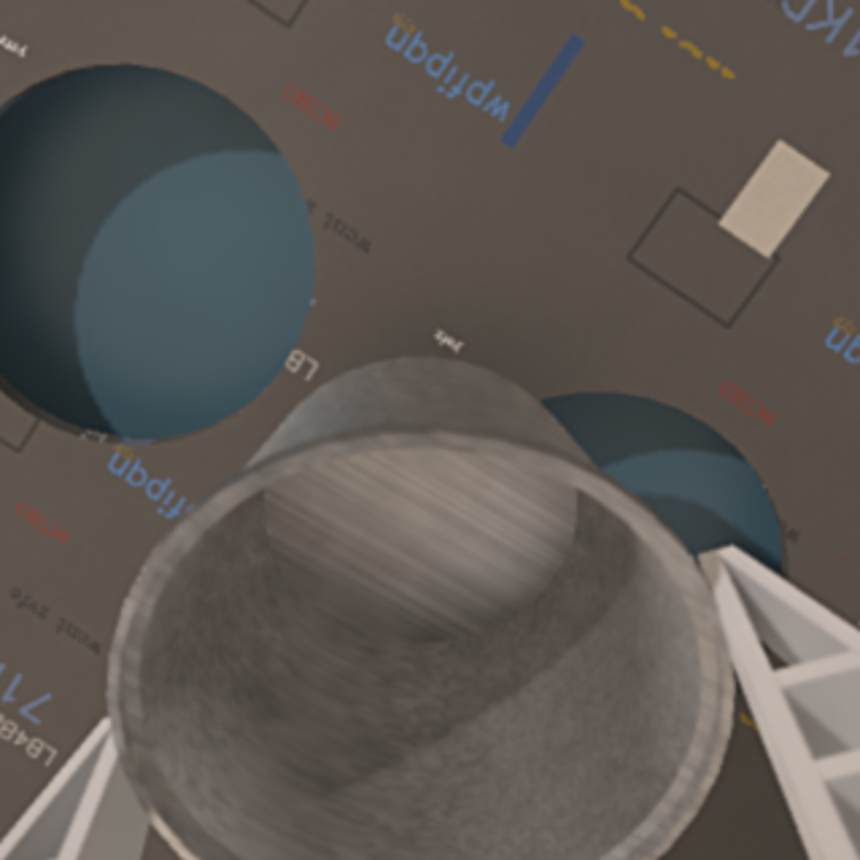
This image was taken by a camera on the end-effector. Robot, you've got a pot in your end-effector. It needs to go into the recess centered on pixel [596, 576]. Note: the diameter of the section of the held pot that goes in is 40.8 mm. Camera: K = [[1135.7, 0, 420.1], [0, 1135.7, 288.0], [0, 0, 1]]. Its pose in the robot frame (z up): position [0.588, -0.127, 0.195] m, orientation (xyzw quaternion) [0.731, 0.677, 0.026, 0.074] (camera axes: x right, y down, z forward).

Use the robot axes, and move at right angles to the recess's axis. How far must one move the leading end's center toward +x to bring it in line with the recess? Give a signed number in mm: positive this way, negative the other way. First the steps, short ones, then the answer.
Move to the right ≈ 22.4 mm, along [0.02, 1.00, 0.00]
Move away from the viewer ≈ 15.6 mm, along [1.00, -0.02, 0.00]
x: 22.4 × 0.02 + 15.6 × 1.0 = 16.0 mm
Answer: +16.0
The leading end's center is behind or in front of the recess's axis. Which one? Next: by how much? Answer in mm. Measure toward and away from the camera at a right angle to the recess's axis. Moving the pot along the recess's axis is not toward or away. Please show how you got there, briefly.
Leading end at (420, 507), recess at (596, 576)
Gap along the axis ≈ 14.2 mm
Pushed straight in, it lands at (427, 472)
Its miss has a component of 109.4 px toward the viewer
Scale that way ≈ 7.0 px/mm
Offset = 109.4 / 7.0 = 15.6 mm
Answer: In front, 15.6 mm
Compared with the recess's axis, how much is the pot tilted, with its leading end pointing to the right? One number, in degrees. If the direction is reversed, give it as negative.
-3
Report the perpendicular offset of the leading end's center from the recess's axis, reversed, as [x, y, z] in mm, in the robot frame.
[16.1, 22.1, 0.0]
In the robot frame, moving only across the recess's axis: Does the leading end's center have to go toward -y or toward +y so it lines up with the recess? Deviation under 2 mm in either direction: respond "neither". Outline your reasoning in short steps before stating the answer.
Move to the right ≈ 22.4 mm, along [0.02, 1.00, 0.00]
Move away from the viewer ≈ 15.6 mm, along [1.00, -0.02, 0.00]
y: 22.4 × 1.0 + 15.6 × -0.02 = 22.1 mm
Answer: +y
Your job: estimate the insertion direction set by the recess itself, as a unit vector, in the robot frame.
[0.00, 0.00, -1.00]
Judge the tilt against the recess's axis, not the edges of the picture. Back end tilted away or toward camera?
away
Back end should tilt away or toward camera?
toward
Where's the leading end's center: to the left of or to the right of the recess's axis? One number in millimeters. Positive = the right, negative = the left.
-22.4
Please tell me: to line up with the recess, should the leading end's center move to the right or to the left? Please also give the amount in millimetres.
Right, 22.4 mm
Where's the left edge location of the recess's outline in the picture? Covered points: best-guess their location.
(408, 582)
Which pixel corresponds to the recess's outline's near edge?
(588, 392)
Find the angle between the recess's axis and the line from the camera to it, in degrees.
23°
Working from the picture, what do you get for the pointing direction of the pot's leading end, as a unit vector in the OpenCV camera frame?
[0.00, -0.34, 0.94]
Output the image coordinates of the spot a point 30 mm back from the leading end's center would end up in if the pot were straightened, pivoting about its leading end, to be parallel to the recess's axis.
(401, 609)
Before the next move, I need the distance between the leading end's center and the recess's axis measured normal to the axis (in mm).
27.3 mm
